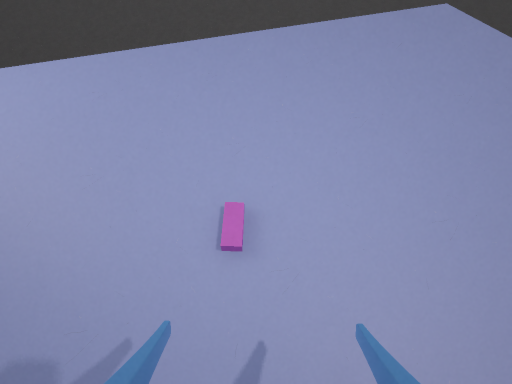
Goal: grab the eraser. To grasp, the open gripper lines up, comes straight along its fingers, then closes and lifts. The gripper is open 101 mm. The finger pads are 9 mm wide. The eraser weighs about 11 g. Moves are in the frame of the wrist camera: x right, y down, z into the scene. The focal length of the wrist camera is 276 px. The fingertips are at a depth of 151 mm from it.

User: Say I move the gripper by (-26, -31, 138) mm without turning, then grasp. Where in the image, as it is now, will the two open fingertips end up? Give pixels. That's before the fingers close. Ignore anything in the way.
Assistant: (186, 233) and (282, 234)

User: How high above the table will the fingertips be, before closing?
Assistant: 8 mm

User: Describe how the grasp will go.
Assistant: It's held firmly, and lifts cleanly.

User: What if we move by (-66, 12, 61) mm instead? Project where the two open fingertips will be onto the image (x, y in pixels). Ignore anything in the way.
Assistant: (109, 304) and (240, 305)

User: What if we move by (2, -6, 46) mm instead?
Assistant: (192, 287) and (334, 289)
